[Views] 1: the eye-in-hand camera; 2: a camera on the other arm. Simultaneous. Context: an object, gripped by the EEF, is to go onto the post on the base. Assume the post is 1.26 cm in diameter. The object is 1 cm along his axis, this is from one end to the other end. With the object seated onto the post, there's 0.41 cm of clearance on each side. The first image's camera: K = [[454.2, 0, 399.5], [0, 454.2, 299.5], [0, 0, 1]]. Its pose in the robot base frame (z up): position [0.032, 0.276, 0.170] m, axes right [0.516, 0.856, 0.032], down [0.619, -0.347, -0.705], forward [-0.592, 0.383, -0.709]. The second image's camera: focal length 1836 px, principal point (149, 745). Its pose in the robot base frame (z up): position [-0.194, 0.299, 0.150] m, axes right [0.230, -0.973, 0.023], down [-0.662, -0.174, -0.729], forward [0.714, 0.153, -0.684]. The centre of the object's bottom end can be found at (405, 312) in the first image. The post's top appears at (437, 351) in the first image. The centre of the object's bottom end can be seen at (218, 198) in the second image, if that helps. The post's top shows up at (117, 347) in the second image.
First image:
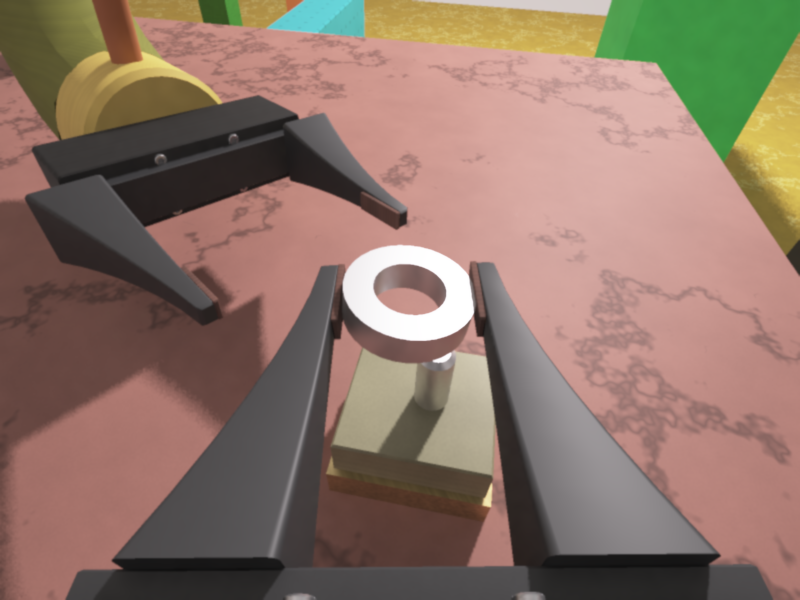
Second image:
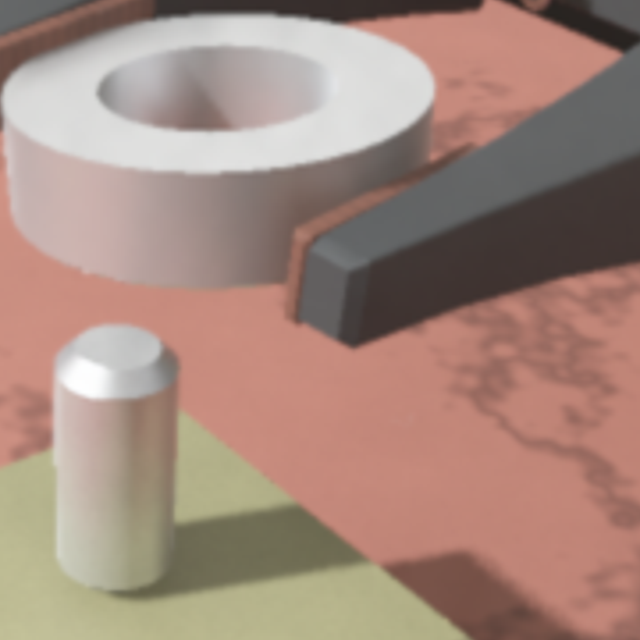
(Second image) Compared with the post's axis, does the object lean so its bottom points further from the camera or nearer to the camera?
Nearer

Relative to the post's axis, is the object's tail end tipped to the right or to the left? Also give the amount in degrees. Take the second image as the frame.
Left, 4 degrees

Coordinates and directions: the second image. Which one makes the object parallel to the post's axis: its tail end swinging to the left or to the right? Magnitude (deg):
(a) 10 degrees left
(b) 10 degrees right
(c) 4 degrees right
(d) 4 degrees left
c

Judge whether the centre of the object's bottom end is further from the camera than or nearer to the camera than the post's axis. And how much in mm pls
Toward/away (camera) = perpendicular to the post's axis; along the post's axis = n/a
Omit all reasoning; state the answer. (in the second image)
Nearer, 7 mm

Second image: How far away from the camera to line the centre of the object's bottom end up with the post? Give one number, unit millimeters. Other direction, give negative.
7
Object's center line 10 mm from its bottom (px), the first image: (410, 288)
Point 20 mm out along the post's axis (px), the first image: (443, 309)
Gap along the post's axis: 19 mm
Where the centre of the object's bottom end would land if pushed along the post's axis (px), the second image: (208, 386)
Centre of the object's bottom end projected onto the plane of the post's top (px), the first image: (403, 353)
